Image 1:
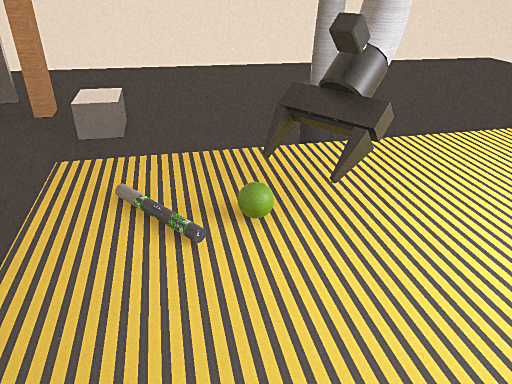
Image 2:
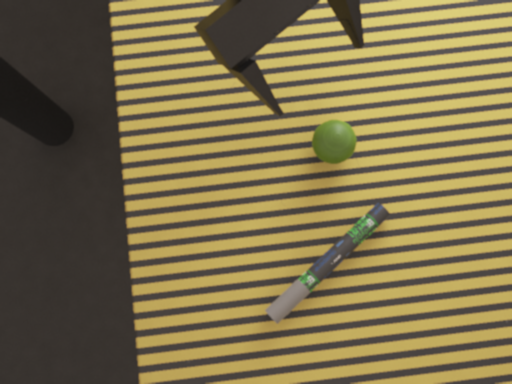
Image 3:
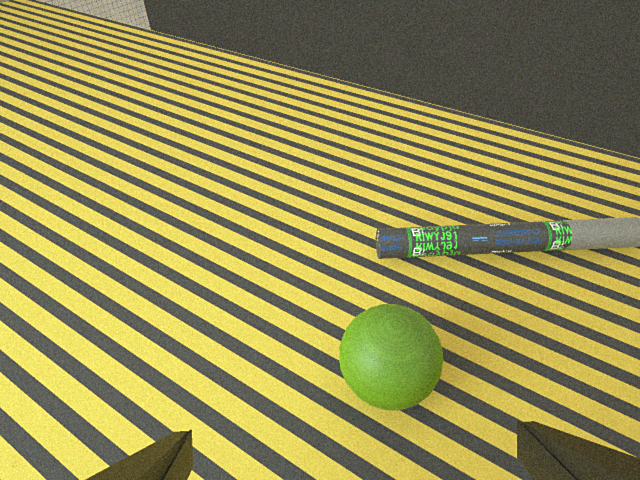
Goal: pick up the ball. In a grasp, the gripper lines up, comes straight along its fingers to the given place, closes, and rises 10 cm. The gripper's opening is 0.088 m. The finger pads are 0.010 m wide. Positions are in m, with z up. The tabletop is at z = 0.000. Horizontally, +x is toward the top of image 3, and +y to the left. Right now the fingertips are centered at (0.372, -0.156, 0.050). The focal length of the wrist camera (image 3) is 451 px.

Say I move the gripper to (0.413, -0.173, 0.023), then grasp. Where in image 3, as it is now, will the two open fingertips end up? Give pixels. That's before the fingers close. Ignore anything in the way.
(275, 364) and (508, 358)

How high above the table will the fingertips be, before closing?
0.023 m

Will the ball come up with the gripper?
Yes

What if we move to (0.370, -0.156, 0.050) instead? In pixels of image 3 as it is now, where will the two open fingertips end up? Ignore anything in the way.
(191, 454) and (518, 444)

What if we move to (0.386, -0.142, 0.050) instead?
(158, 398) and (456, 390)

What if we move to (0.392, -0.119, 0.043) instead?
(93, 392) and (374, 385)
